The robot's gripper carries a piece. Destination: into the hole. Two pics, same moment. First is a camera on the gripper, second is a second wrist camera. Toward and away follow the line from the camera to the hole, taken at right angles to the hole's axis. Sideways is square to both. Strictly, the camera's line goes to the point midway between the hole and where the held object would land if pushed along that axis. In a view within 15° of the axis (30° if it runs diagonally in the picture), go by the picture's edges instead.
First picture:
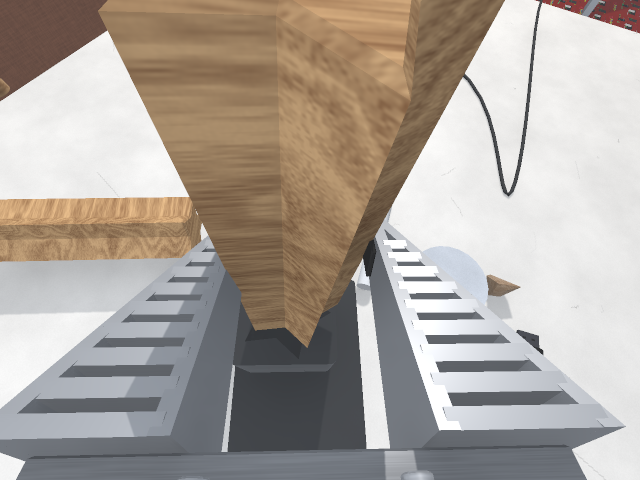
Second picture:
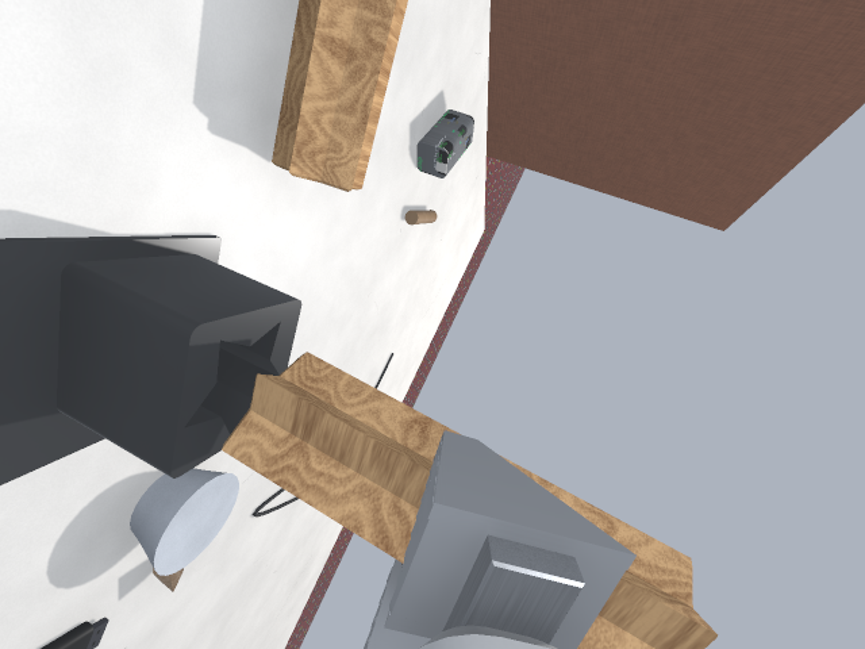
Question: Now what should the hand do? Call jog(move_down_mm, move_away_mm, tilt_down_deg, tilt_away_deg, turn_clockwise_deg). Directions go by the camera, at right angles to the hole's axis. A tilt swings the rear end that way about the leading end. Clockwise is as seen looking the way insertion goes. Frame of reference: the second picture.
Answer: jog(-3.1, -4.4, -3, -2, 0)
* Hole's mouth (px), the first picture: [284, 312]
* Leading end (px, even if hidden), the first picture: [293, 304]
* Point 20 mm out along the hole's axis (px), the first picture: [282, 303]
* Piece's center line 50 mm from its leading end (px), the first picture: [295, 269]
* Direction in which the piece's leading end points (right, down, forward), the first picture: [-0.09, 0.43, 0.90]
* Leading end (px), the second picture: [269, 404]
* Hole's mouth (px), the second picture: [243, 381]
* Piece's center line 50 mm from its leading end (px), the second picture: [388, 473]
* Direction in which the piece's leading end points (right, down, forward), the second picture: [-0.88, -0.43, 0.20]
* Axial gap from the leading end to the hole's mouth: 11 mm
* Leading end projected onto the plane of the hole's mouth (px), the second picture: [244, 391]
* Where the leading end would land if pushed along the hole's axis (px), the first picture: [294, 309]
